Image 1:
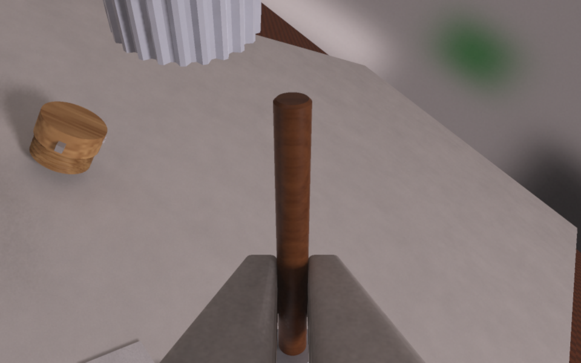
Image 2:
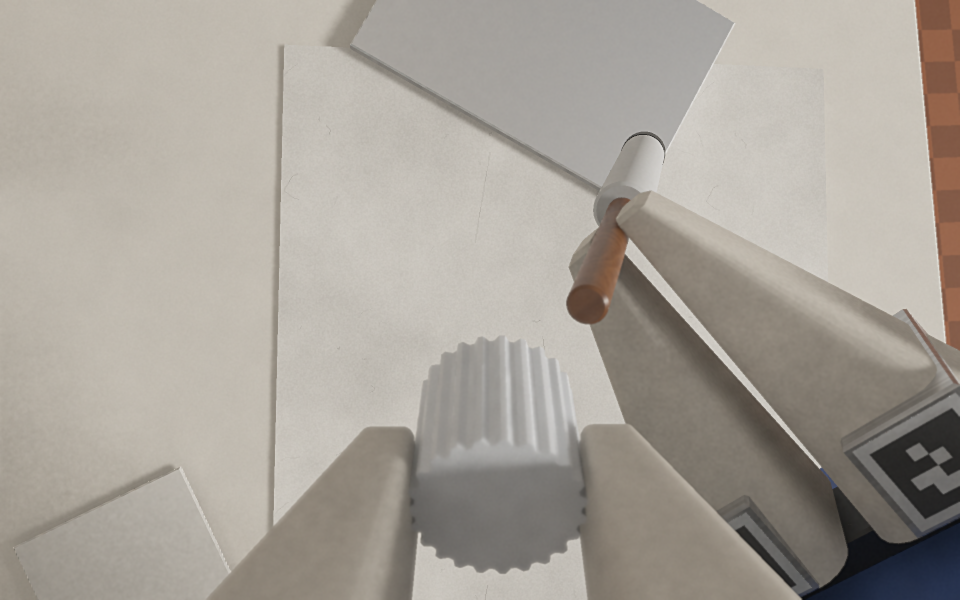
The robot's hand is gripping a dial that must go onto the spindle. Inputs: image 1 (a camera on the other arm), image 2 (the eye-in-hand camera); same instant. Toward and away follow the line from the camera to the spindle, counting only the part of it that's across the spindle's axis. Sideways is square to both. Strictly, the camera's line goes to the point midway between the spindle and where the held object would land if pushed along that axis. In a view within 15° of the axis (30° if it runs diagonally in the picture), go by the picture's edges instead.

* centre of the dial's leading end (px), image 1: (187, 22)
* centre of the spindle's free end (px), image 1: (292, 98)
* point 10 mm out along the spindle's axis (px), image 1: (292, 17)
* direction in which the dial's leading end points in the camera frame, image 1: [-0.06, 0.66, 0.75]
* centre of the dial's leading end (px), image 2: (496, 399)
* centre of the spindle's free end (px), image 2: (586, 305)
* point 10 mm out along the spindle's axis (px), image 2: (574, 338)
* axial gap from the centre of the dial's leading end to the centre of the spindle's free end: 9.5 mm
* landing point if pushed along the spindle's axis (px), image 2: (514, 364)
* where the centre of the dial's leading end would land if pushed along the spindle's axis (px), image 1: (196, 99)
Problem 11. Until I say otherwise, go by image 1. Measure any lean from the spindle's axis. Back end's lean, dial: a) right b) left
a
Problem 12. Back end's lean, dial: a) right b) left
a
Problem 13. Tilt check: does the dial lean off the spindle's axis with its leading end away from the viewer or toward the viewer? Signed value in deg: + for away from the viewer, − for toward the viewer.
16.7
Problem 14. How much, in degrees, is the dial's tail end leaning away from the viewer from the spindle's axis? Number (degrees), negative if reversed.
-16.7
